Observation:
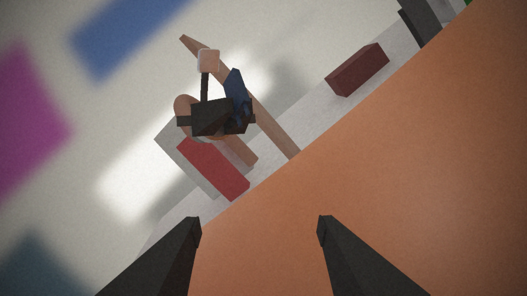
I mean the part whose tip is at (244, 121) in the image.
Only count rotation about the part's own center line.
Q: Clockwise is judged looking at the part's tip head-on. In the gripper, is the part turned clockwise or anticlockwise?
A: Clockwise
